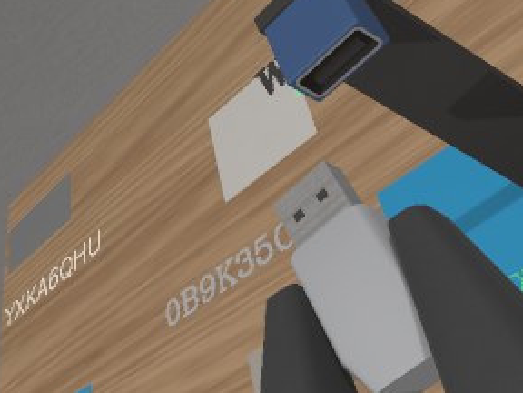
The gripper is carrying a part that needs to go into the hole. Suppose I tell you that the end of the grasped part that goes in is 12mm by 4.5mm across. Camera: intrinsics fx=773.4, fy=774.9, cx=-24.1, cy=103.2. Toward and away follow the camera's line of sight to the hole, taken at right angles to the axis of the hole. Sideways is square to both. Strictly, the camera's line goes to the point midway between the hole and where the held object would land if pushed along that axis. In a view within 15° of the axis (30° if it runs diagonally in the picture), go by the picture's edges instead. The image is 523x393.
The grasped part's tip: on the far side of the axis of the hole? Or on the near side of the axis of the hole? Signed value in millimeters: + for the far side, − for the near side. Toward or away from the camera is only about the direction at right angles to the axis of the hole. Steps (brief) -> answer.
Leading end at (306, 186), hole at (337, 63)
Gap along the axis ≈ 6.8 mm
Pushed straight in, it lands at (295, 160)
Its miss has a component of 75.1 px to the far side
Scale that way ≈ 4.31 px/mm
Offset = 75.1 / 4.31 = 17.4 mm
Answer: 17.4
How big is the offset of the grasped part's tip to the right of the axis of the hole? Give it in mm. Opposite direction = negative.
-12.5
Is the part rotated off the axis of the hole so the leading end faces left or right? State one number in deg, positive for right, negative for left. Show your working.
Leading end at (306, 186)
30 mm back along its center line: (389, 330)
If it were straight, that would be at (366, 337)
The difference has a component of 24.4 px right
At about 7.56 px/mm, that's 24.4 / 7.56 = 3.2 mm
Its rear end leans asin(3.2 / 30) = 6° that way, so its leading end points left
Answer: -6
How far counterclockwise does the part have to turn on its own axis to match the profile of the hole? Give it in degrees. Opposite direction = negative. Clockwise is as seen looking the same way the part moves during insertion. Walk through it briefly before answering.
Across its leading end, its midline runs from (281, 209) to (332, 163)
Matched to the hole, that would run from (281, 209) to (331, 163)
So it's rolled about 1° clockwise
Answer: 1
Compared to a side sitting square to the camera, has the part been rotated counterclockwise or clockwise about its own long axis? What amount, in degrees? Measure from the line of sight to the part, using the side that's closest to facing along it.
Counterclockwise, 24 degrees
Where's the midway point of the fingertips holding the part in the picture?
(351, 261)
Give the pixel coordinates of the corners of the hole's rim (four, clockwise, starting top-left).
(297, 82), (357, 28), (380, 43), (320, 96)
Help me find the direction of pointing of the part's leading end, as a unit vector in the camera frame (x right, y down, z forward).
[-0.05, -0.59, 0.81]
